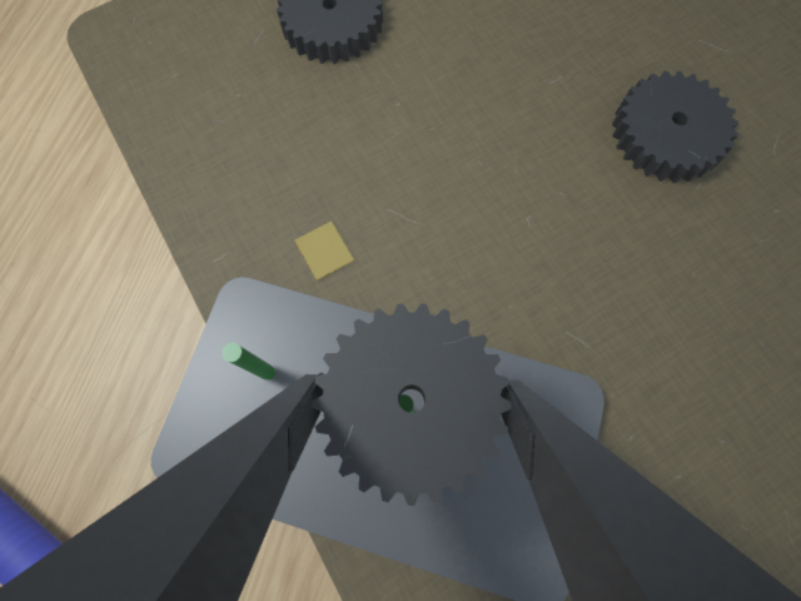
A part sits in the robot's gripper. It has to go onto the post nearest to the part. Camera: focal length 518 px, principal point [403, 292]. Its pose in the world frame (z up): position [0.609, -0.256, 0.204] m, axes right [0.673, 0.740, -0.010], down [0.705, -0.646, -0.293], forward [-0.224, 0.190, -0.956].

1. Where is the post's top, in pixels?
[403, 404]
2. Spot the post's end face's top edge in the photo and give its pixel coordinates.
[403, 394]
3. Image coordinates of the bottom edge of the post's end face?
[403, 414]
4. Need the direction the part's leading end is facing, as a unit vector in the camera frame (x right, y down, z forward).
[0.01, 0.29, 0.96]
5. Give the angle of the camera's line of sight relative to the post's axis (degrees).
5
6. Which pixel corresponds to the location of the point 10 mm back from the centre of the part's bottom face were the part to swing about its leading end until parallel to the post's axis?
[411, 398]
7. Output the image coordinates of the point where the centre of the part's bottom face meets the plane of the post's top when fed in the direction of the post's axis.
[411, 406]
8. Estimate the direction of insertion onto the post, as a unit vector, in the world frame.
[0.00, 0.00, -1.00]
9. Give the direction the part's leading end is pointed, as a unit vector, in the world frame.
[-0.01, 0.00, -1.00]
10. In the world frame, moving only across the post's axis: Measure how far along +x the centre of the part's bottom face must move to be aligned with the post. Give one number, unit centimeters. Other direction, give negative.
-0.19
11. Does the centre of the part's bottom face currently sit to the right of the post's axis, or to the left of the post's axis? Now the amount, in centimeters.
0.21 cm right
